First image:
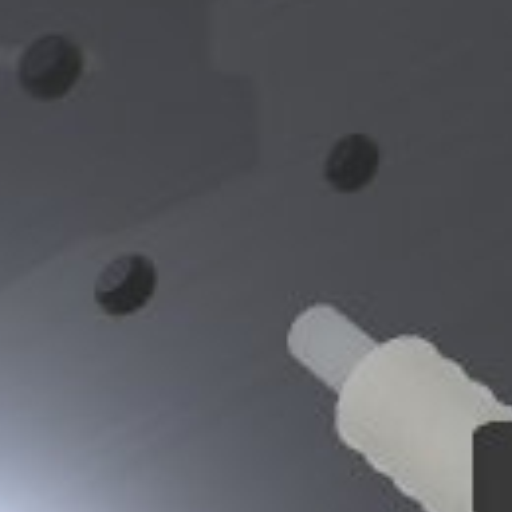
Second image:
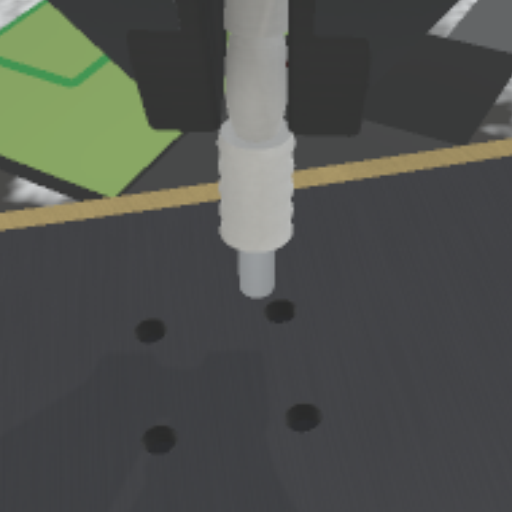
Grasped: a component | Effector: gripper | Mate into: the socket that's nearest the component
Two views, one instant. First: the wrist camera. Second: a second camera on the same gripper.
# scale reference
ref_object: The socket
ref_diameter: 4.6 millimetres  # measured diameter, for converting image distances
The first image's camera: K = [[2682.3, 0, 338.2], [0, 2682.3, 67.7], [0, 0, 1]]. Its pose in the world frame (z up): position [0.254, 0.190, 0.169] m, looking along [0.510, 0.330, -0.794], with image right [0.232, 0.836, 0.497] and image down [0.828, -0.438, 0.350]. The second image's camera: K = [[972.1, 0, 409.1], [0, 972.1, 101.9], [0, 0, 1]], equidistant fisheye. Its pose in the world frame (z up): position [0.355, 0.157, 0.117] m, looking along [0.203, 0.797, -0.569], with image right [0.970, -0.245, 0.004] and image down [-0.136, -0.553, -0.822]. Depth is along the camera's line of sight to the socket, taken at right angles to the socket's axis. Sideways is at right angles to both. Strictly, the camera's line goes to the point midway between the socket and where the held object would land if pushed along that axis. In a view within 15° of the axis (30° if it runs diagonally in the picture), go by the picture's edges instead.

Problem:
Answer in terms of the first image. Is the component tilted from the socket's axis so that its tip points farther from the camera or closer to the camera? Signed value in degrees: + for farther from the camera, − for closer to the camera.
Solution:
-7
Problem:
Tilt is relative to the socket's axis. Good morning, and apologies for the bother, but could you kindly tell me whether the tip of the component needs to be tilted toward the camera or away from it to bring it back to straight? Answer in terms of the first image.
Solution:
Away
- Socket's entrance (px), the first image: (126, 285)
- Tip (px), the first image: (312, 331)
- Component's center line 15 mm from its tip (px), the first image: (453, 446)
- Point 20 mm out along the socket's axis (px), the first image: (260, 413)
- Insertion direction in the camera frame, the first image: [-0.50, -0.35, 0.79]
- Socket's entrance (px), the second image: (302, 416)
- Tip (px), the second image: (256, 286)
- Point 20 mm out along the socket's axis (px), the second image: (289, 310)
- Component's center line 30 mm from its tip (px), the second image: (256, 57)
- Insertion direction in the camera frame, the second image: [0.00, 0.82, 0.57]
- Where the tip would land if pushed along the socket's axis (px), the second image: (272, 389)
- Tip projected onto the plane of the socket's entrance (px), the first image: (179, 214)
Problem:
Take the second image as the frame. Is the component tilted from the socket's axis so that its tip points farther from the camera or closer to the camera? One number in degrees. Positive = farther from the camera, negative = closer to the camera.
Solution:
-4
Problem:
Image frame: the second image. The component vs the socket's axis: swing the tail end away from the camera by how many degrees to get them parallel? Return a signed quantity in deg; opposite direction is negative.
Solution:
-4
